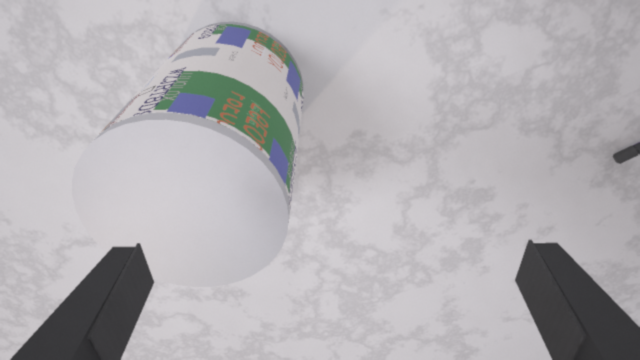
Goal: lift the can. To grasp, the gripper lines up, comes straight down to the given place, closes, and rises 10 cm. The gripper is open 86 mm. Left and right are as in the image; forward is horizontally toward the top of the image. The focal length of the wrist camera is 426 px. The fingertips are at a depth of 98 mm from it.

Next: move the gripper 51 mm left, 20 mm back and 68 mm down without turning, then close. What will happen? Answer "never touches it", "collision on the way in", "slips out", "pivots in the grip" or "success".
success

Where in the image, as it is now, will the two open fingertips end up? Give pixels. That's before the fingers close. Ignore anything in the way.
(91, 171) and (310, 167)
